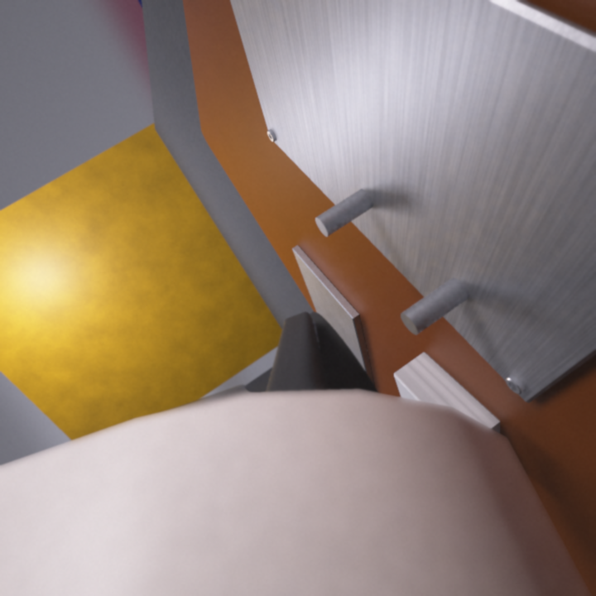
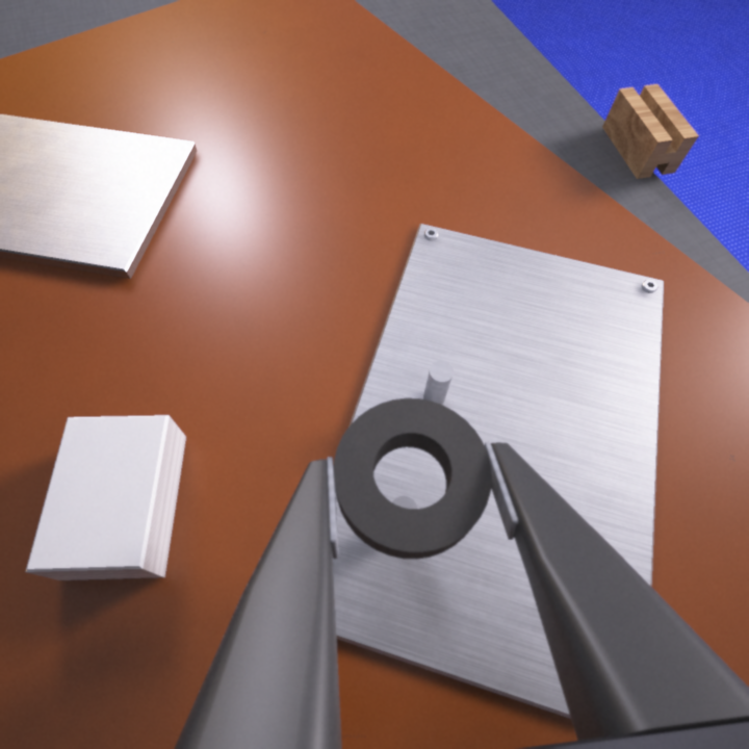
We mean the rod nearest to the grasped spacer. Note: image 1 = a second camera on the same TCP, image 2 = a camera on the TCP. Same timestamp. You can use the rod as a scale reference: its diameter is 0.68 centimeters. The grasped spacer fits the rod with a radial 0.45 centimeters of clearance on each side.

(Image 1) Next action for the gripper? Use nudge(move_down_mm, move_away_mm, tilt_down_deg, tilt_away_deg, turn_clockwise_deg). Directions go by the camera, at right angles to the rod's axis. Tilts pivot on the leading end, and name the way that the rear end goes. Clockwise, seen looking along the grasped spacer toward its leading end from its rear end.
nudge(1.0, -0.8, 0, 0, 0)
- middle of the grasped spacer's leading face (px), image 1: (348, 361)
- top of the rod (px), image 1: (408, 324)
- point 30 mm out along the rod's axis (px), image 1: (314, 390)
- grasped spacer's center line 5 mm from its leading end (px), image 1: (332, 373)
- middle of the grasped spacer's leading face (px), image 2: (409, 482)
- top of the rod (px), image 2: (403, 509)
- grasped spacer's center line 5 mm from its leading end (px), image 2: (411, 475)
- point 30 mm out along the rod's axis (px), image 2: (414, 471)
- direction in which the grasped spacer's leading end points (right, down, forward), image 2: [-0.02, 0.48, 0.88]
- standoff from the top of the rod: 18.7 mm
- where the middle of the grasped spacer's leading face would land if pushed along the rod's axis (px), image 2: (403, 504)
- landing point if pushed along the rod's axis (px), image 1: (405, 321)
